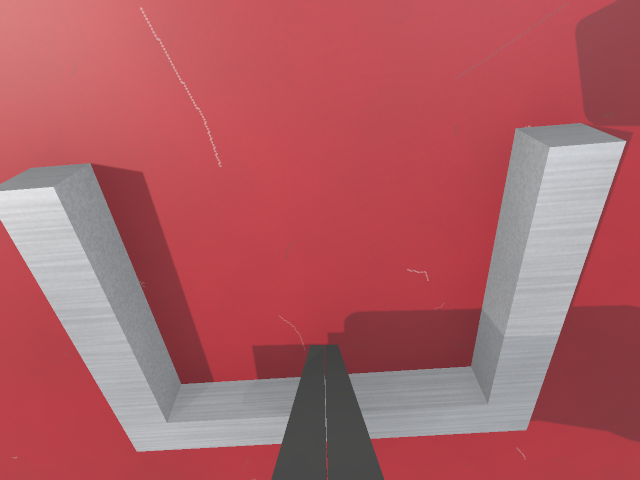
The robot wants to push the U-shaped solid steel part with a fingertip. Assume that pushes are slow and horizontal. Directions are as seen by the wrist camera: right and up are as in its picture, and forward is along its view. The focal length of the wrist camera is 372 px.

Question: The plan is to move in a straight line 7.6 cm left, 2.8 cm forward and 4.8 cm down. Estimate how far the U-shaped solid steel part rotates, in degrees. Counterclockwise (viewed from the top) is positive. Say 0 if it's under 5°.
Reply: 9
